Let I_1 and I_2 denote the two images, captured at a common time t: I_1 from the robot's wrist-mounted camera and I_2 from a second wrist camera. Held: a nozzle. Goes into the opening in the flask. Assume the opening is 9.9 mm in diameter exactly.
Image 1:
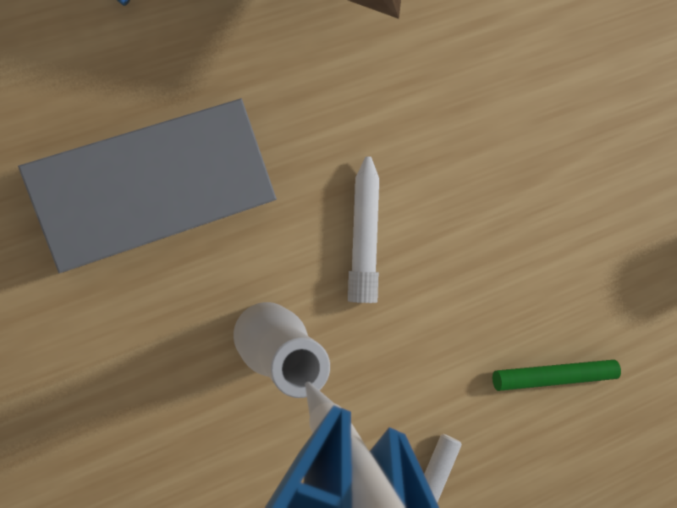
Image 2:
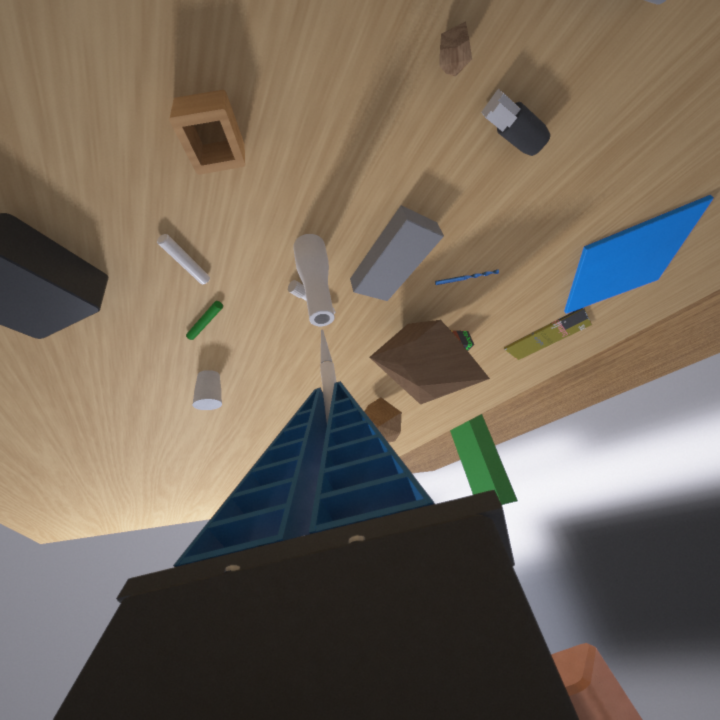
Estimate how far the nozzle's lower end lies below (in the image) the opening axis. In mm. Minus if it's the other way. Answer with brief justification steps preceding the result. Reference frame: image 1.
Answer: Tip at (307, 384), opening at (301, 368)
Gap along the axis ≈ 9.7 mm
Pushed straight in, it lands at (300, 376)
Its miss has a component of 8.4 px down in the image
Scale that way ≈ 3.9 px/mm
Offset = 8.4 / 3.9 = 2.2 mm
=> 2.2
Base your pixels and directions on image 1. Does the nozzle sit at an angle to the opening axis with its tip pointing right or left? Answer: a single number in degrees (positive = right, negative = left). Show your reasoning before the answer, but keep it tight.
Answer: Tip at (307, 384)
50 mm back along its center line: (354, 469)
If it were straight, that would be at (365, 443)
The difference has a component of 10.8 px left
At about 5.65 px/mm, that's 10.8 / 5.65 = 1.9 mm
Its rear end leans asin(1.9 / 50) = 2° that way, so its tip points right
=> 2
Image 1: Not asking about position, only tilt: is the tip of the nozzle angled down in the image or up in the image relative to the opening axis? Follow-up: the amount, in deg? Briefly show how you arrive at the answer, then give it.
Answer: Tip at (307, 384)
50 mm back along its center line: (354, 469)
If it were straight, that would be at (365, 443)
The difference has a component of 25.5 px down in the image
At about 5.82 px/mm, that's 25.5 / 5.82 = 4.4 mm
Its rear end leans asin(4.4 / 50) = 5° that way, so its tip points up in the image
=> Up, 5°
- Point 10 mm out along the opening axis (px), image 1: (308, 375)
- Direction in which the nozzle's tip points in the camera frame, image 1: [-0.19, -0.11, 0.98]
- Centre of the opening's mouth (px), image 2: (322, 319)
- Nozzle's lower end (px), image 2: (322, 330)
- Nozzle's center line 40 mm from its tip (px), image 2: (330, 388)
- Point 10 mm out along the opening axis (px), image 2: (324, 332)
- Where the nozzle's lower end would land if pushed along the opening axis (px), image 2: (319, 317)
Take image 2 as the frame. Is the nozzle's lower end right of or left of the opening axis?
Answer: Left
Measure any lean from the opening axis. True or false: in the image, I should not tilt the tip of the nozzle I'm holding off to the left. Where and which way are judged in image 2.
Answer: False
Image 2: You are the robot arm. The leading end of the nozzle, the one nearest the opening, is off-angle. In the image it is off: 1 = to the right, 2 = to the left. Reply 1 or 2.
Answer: 1
